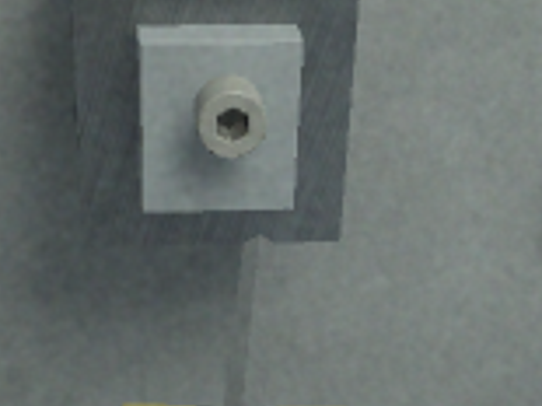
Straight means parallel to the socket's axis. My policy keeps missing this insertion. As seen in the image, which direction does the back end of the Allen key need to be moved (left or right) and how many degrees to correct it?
Right, 8.0 degrees
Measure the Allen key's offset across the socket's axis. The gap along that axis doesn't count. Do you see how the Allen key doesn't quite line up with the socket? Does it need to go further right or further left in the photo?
It needs to go further right.
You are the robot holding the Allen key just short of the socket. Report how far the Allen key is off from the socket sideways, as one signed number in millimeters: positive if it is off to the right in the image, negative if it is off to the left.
-1 mm
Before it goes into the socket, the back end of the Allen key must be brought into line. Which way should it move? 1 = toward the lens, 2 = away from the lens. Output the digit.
2
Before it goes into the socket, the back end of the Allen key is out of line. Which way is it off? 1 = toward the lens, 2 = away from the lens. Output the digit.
1
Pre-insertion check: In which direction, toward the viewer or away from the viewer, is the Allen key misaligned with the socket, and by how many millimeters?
Away from the viewer, 2 mm
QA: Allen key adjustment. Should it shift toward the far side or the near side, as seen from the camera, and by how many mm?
Near side, 2 mm
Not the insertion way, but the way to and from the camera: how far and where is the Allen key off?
2 mm too far from the camera
